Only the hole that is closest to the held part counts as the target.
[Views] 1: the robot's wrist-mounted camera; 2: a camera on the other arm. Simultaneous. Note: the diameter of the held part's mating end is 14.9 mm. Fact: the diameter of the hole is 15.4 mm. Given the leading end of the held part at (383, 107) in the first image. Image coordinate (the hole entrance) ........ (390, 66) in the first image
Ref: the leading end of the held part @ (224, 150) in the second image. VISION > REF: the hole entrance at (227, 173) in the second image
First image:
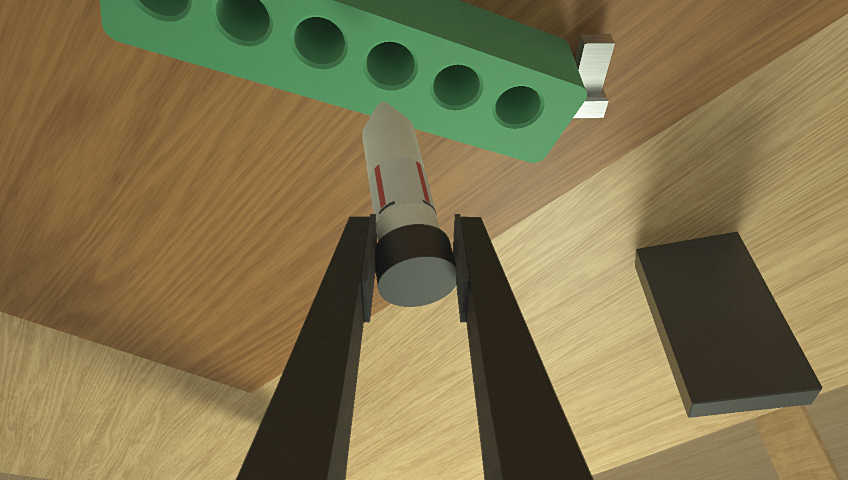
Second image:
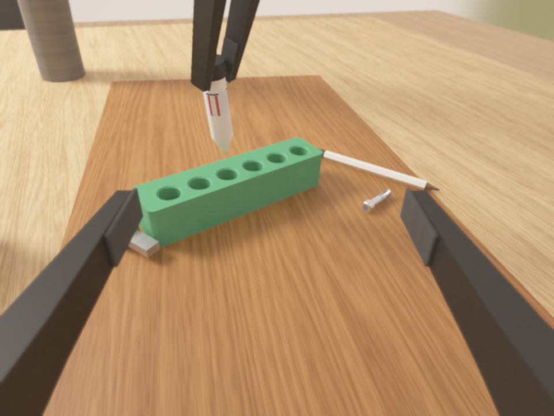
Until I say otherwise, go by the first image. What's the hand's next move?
Tilt the held part's back end 9° left, pivoting on its tip. Move the held part 2 mm right and 3 mm to the near side. Then slide it straight in.
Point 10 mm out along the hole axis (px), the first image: (389, 84)
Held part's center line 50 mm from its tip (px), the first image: (407, 228)
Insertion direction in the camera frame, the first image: [-0.01, -0.76, 0.65]
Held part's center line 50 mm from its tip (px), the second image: (214, 85)
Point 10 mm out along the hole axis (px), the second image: (227, 162)
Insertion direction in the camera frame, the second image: [-0.05, 0.80, 0.60]
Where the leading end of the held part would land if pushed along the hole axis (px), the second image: (225, 171)
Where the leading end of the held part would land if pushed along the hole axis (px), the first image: (384, 75)
